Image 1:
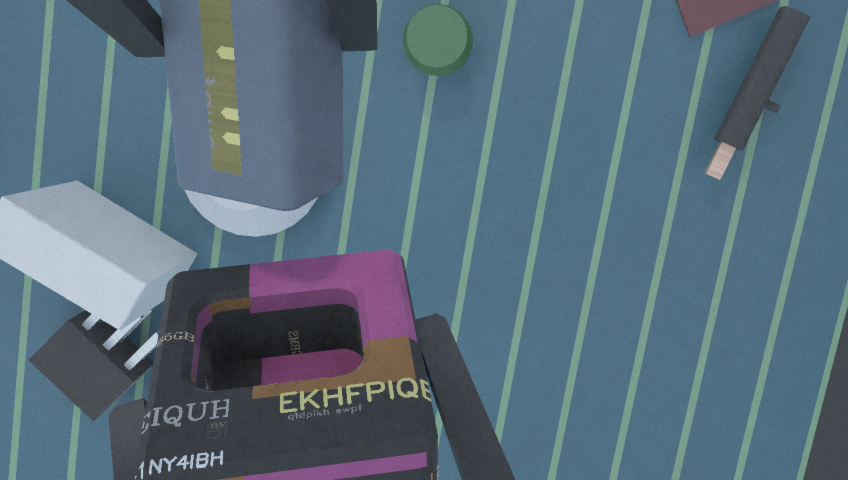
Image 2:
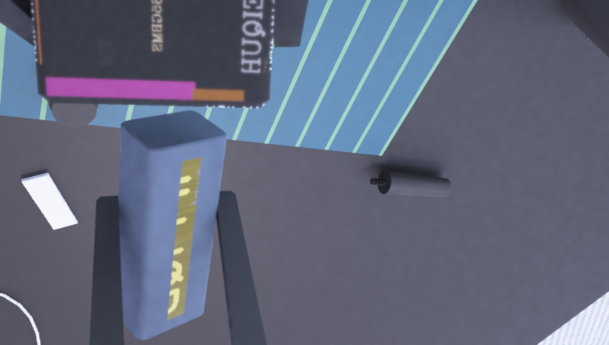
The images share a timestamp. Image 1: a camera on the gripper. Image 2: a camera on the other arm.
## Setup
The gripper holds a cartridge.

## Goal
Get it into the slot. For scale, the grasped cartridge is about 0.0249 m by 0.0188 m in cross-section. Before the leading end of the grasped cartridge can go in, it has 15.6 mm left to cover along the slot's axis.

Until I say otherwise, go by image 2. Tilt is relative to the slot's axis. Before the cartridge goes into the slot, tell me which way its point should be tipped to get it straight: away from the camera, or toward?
Away
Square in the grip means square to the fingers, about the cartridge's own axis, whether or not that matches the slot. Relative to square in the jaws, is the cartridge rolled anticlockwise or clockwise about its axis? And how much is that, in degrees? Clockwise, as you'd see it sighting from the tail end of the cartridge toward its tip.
26 degrees clockwise
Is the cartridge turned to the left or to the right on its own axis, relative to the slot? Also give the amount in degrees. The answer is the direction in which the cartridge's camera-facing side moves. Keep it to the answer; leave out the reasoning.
34 degrees right
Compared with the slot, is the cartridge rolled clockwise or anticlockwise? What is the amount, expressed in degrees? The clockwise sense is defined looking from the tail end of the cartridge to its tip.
34 degrees clockwise
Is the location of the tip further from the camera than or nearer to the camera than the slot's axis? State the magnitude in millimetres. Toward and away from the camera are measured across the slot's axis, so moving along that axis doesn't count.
21.4 mm further
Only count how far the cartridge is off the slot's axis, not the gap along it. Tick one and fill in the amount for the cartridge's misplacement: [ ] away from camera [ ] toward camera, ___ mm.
Away from camera, 21.4 mm
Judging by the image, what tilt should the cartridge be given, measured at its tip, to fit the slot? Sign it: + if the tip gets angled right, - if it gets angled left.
-4°
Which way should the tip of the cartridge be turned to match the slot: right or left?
Left
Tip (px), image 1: (262,184)
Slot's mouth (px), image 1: (277,330)
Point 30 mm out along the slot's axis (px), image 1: (249,180)
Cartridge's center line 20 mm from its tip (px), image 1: (256,71)
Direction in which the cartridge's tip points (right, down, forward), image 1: [-0.03, 0.91, 0.41]
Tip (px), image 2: (175,128)
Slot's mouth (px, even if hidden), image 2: (170,84)
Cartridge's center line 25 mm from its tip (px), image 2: (168,203)
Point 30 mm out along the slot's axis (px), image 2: (170,203)
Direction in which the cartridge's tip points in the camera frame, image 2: [0.18, -0.86, -0.47]
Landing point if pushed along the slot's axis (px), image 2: (174,71)
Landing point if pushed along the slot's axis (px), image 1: (274,253)
